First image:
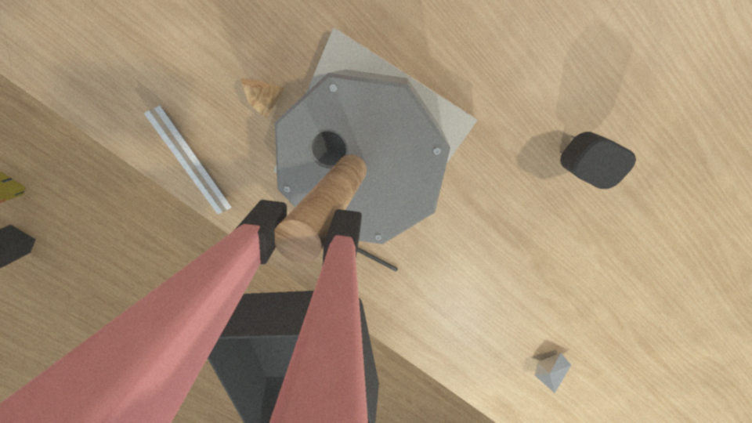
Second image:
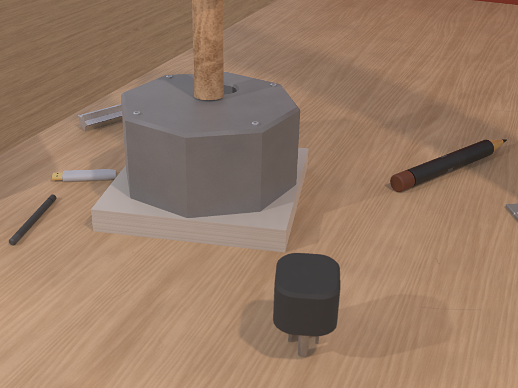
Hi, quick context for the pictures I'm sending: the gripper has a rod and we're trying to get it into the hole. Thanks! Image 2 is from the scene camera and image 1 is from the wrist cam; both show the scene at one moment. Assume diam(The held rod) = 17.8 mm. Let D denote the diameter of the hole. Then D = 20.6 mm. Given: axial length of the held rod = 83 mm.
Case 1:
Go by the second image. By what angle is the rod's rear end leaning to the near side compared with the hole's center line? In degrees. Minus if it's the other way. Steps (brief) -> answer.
If it were straight, the rod would be seen about 70° from end-on
It's seen about 74° from end-on
Its rear end leans 74 - 70 = 4° to the far side, so its tip points to the near side
Final answer: -4
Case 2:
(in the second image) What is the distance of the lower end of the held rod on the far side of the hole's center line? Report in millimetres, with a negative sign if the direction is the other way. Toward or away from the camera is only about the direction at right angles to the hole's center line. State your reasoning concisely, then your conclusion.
The second image: tip at (209, 95), hole at (220, 88)
The first image: tip at (352, 169), hole at (328, 149)
Let g be the gap along the axis, d the offset away from the second image's camera, and s the offset to the right in the second image
s ≈ -6.9 mm
In the second image it looks -4.7 mm out along the axis: 0.94 g + 0.33 d = -4.7
In the first image it looks 17.8 mm across the axis (right is positive): -0.9 d - 0.44 s = 17.8
Solving: g = 0.8 mm, d = -16.4 mm
Final answer: -16.4
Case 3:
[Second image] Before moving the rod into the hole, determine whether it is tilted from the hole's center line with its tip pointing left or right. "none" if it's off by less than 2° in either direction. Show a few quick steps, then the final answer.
Tip at (209, 95)
50 mm back along its center line: (207, 11)
If it were straight, that would be at (208, 13)
The difference has a component of 0.6 px left
At about 1.75 px/mm, that's 0.6 / 1.75 = 0.3 mm
Its rear end leans asin(0.3 / 50) = 0° that way
Final answer: none
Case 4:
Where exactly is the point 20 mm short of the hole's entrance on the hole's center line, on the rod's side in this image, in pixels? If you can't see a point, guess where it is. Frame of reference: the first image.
(319, 159)
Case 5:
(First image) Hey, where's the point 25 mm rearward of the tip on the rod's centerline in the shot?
(340, 184)
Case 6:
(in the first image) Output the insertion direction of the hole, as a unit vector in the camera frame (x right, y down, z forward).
[0.08, -0.46, 0.89]
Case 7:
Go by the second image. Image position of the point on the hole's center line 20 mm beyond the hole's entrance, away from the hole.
(220, 56)
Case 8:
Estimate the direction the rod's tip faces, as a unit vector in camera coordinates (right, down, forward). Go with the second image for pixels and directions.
[-0.01, 0.92, 0.40]
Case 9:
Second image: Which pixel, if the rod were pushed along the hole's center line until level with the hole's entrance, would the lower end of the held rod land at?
(209, 97)
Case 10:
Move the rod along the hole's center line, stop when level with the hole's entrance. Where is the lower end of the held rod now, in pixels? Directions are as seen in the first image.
(352, 168)
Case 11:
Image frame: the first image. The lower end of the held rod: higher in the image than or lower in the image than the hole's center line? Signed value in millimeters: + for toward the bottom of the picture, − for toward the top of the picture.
11.3
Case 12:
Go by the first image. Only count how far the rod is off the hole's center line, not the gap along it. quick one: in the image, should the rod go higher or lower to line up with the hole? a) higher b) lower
a
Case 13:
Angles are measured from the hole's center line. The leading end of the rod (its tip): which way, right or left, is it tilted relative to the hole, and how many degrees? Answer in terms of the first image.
Right, 4°
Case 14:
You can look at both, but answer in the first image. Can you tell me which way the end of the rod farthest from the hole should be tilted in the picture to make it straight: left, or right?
Right
